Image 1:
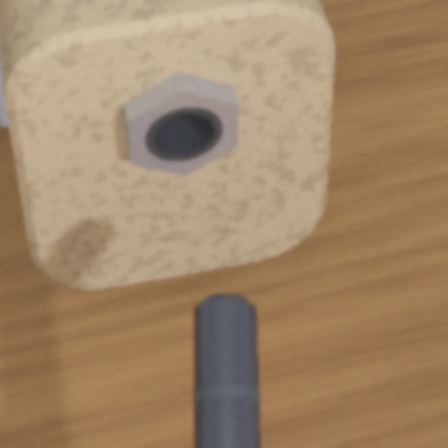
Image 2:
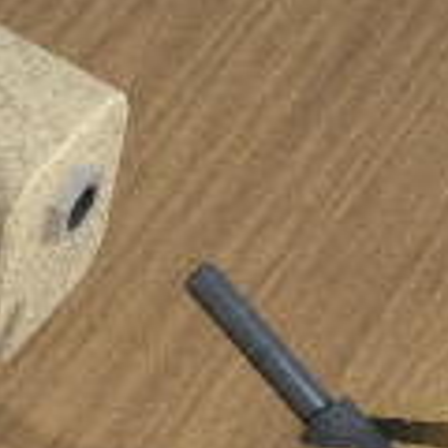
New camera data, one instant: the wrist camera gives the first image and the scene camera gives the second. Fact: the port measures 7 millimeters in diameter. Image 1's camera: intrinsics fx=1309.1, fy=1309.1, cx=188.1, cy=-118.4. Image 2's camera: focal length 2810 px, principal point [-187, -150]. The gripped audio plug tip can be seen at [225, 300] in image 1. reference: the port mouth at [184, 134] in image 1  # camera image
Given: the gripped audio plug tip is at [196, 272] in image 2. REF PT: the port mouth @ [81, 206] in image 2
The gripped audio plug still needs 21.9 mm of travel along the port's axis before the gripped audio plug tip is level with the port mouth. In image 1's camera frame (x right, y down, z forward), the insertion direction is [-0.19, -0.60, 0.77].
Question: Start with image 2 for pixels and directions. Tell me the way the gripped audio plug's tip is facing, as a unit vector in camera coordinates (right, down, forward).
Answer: [-0.62, -0.71, 0.34]
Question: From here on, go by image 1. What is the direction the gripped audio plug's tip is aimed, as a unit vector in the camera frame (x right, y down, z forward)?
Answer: [0.00, -0.82, 0.58]
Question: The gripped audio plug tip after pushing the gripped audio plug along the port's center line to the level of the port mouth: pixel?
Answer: [184, 134]
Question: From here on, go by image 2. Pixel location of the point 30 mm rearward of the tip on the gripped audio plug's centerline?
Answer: [322, 416]
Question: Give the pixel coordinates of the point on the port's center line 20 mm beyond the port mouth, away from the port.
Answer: [185, 266]
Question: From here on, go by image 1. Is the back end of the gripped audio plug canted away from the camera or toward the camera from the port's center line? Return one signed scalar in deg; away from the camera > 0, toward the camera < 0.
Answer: 15
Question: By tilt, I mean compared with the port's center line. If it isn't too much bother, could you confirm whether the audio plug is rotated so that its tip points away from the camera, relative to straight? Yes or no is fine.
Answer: No
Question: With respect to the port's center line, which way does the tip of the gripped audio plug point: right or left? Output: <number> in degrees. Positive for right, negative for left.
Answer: 13
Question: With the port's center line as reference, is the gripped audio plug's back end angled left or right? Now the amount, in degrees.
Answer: Left, 13 degrees
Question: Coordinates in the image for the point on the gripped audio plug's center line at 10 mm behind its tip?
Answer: [227, 404]
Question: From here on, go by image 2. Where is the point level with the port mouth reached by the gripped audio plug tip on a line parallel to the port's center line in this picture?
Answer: [81, 206]
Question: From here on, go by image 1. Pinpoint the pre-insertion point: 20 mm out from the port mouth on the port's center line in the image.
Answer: [221, 283]
